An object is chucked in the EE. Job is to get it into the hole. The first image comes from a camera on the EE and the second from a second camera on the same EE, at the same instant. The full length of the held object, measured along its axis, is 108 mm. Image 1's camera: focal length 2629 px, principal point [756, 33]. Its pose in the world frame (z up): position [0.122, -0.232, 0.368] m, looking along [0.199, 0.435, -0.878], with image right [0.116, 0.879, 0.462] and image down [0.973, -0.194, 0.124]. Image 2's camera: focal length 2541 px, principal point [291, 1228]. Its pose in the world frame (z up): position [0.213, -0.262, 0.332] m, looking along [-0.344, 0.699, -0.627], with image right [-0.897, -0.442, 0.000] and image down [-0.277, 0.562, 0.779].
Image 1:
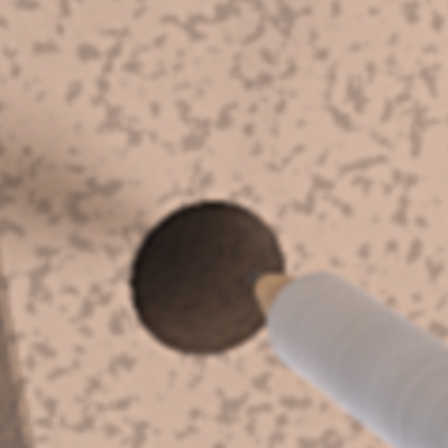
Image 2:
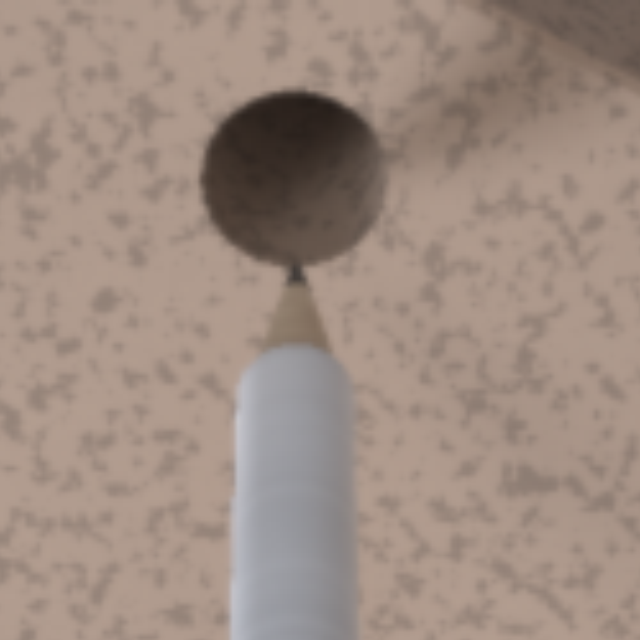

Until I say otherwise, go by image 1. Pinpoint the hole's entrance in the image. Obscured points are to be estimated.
[208, 278]

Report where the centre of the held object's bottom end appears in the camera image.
[255, 278]

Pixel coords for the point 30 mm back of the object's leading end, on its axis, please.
[396, 377]

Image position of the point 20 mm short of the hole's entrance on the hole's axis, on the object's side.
[289, 338]

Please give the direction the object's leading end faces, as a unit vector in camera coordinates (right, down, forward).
[-0.46, -0.13, 0.88]

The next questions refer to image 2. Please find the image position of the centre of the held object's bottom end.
[296, 268]

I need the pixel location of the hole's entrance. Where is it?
[294, 181]

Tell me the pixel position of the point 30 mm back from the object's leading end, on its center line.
[295, 559]

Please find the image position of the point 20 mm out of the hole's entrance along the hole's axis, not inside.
[294, 357]

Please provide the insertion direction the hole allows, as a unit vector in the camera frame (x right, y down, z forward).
[0.00, -0.78, 0.63]

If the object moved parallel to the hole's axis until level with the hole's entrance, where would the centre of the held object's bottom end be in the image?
[296, 211]

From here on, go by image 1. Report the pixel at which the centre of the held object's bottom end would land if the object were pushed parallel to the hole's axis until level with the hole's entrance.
[228, 259]

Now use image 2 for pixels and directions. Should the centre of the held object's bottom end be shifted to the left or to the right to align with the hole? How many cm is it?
left, 0.01 cm

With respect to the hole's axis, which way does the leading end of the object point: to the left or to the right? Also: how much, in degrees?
0°

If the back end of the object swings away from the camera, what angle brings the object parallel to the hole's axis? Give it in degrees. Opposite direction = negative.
0

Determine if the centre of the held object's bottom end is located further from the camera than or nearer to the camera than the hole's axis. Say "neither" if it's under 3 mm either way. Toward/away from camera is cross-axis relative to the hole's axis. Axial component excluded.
neither

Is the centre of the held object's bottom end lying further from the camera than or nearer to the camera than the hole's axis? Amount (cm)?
further, 0.20 cm
